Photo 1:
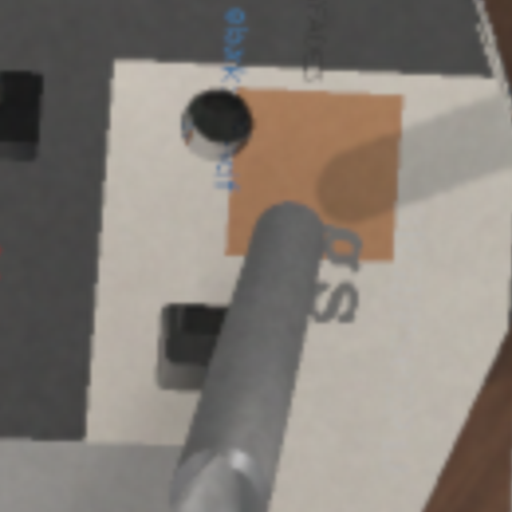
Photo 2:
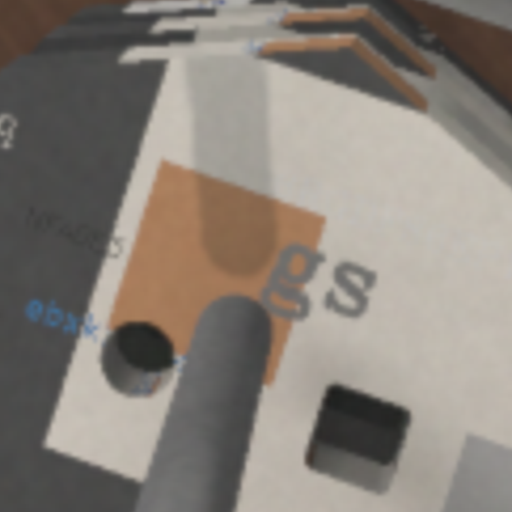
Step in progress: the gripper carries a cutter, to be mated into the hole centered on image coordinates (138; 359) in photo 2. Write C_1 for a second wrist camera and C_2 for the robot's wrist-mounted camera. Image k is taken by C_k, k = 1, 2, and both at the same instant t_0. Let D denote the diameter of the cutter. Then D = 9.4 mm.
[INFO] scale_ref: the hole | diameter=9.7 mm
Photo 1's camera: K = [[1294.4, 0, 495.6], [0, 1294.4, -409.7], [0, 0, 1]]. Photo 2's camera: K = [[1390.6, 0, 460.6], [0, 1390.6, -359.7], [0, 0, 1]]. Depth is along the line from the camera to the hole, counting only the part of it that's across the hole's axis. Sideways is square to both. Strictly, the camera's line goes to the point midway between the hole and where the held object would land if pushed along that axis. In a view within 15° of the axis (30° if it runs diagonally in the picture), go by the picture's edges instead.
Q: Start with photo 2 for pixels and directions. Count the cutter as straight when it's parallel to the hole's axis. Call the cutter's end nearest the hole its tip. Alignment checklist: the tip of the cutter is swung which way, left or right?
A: left
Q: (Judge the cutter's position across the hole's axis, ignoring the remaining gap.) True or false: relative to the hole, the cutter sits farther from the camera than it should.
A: False
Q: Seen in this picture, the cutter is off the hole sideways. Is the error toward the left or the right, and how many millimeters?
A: Toward the right, 8.9 mm
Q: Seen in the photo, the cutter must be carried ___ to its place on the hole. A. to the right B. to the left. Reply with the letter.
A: B
